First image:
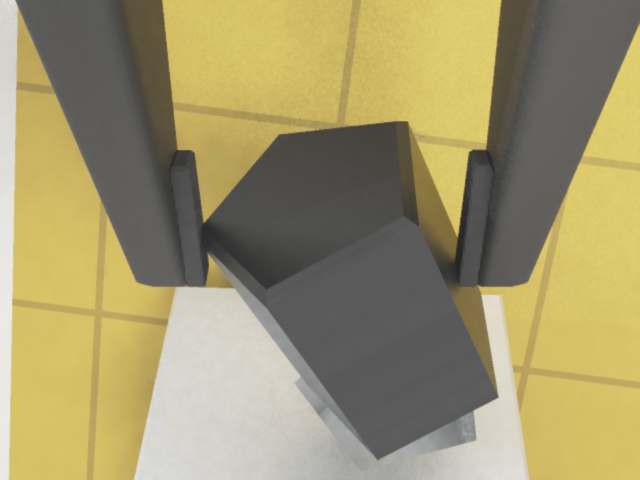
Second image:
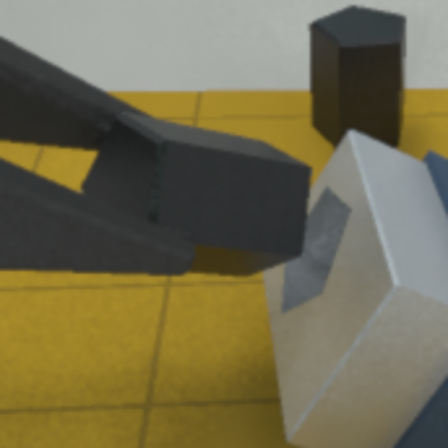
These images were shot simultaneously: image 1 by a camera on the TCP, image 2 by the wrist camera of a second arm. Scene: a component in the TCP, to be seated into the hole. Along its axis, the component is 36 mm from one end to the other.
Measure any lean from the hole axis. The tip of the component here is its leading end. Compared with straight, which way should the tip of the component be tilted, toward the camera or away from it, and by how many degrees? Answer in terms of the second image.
Toward the camera, 20°
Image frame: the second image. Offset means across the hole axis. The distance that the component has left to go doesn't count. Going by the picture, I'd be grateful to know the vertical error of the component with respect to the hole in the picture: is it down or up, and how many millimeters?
Up, 5 mm
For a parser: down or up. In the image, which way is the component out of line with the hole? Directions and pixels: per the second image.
up
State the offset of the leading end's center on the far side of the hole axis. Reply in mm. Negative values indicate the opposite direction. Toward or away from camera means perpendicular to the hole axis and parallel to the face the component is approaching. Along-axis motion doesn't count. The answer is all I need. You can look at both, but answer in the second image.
-1
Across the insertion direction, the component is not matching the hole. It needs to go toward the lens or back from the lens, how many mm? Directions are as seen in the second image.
Back from the lens, 1 mm.
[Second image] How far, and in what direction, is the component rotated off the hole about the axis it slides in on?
2 degrees counterclockwise
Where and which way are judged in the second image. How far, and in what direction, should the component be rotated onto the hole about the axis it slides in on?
2 degrees clockwise
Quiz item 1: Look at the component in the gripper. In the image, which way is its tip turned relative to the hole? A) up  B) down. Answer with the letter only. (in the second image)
A
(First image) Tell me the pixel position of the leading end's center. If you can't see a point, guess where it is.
[407, 366]
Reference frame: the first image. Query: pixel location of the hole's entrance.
[391, 386]
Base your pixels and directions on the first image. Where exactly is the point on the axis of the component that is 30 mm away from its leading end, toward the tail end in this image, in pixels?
[326, 227]
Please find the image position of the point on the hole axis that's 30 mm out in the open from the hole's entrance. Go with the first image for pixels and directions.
[404, 258]
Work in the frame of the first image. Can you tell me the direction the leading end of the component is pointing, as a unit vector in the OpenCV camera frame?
[0.39, 0.65, 0.65]
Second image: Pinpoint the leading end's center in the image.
[272, 210]
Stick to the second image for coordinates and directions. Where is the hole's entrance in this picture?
[312, 249]
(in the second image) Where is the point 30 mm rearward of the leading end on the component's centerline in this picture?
[146, 191]
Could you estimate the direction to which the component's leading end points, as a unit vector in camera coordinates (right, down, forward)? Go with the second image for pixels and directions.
[0.68, 0.14, 0.72]
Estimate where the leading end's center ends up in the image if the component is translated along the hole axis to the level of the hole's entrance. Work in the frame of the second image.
[322, 230]
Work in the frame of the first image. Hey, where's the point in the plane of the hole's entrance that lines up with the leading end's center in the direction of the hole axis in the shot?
[402, 410]
